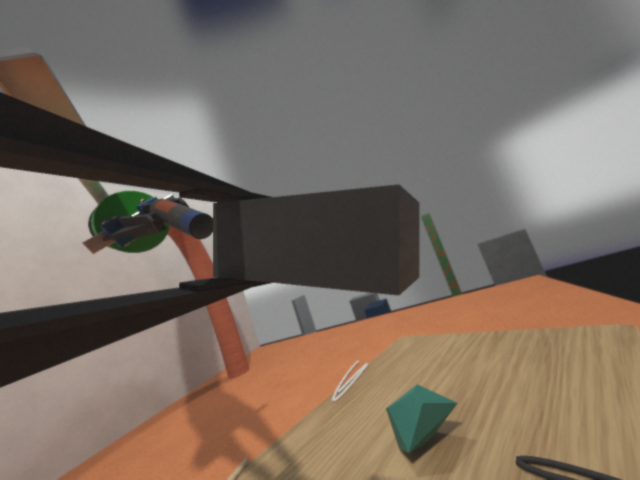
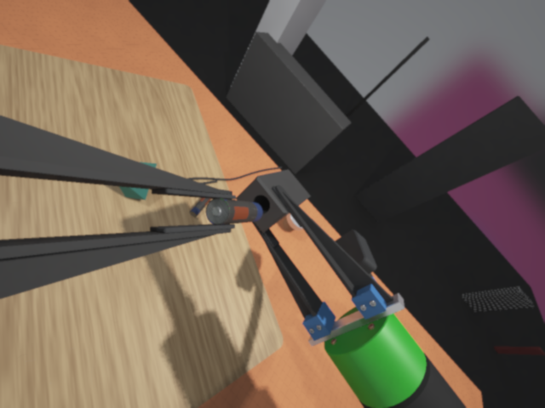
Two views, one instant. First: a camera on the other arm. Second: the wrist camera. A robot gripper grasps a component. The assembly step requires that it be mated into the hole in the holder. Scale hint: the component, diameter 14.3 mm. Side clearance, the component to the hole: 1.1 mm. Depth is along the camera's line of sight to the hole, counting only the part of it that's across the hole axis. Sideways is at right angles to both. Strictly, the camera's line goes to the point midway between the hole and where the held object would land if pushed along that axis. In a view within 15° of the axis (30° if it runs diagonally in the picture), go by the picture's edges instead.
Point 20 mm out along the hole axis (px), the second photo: x=249, y=210
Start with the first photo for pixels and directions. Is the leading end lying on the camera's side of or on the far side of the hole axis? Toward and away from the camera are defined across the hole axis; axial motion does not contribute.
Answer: Camera's side
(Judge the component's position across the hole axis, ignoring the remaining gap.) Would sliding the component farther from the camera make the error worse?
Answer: No
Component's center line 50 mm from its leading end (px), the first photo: x=161, y=209
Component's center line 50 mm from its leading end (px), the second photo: x=217, y=211
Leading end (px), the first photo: x=202, y=226
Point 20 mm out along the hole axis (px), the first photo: x=216, y=235
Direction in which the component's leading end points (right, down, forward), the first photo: [0.78, 0.25, -0.57]
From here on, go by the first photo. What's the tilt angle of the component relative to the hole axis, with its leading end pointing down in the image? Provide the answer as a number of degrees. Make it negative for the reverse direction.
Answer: 13.9
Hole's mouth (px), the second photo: x=261, y=204
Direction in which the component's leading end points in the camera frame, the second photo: [0.29, 0.04, 0.96]
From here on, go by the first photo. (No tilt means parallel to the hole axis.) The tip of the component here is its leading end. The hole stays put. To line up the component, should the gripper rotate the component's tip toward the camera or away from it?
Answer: Rotate the tip 8.0° away from the camera.
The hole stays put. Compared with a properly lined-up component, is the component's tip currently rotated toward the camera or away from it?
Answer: The tip is rotated 8.0° toward the camera.
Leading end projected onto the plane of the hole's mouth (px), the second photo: x=268, y=204
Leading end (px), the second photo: x=253, y=212
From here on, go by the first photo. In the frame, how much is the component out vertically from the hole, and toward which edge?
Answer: 5.2 mm, toward the top edge
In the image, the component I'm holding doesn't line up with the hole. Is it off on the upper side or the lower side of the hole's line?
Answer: upper
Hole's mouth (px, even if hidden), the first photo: x=243, y=235
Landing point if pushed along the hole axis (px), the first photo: x=237, y=225
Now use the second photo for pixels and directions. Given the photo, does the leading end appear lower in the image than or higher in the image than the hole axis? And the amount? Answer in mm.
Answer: Lower, 2.7 mm
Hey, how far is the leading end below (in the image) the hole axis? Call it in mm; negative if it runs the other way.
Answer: 2.7
